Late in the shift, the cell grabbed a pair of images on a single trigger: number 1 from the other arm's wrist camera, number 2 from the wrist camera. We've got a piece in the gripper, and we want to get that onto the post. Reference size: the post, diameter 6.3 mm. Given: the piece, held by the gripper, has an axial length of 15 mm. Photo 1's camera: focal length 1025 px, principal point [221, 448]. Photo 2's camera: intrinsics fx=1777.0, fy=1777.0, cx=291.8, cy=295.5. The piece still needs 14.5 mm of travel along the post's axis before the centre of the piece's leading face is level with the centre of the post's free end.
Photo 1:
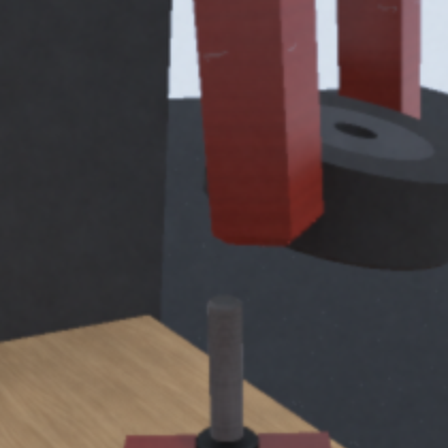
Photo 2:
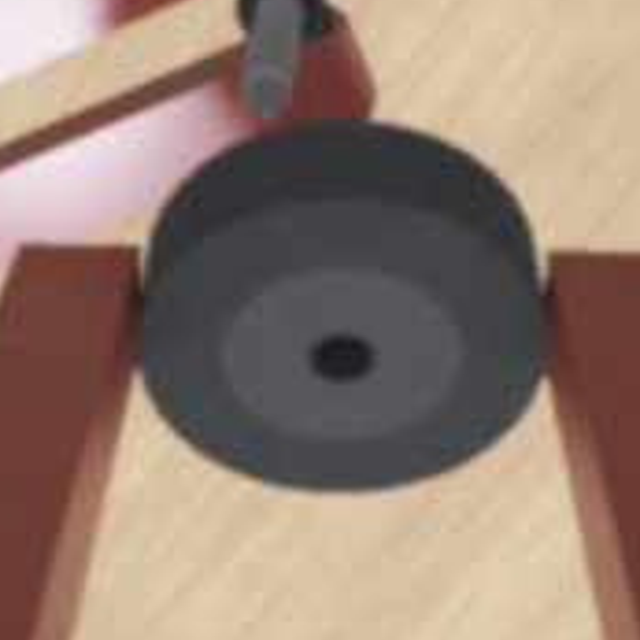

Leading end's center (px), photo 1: [332, 214]
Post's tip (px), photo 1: [224, 300]
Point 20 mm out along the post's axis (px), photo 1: [222, 188]
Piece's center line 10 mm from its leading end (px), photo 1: [347, 158]
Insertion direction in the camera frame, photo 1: [0.02, 0.87, 0.50]
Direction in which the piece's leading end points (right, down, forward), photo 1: [-0.21, 0.83, 0.53]
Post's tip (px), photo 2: [265, 93]
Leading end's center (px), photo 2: [340, 271]
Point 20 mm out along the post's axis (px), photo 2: [253, 164]
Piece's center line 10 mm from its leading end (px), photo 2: [341, 329]
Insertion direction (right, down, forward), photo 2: [0.06, -0.50, 0.87]
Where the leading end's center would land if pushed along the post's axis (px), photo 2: [344, 215]
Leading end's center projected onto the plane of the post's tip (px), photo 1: [329, 293]

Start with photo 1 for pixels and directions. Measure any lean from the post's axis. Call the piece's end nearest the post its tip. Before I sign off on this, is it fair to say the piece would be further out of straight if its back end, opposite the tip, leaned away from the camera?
No

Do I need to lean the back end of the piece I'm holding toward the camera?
No.

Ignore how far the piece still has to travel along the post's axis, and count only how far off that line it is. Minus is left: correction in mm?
-18.7 mm

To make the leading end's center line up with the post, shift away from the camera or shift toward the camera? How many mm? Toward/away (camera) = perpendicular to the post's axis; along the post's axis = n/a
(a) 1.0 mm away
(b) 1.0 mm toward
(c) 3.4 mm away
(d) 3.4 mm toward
d
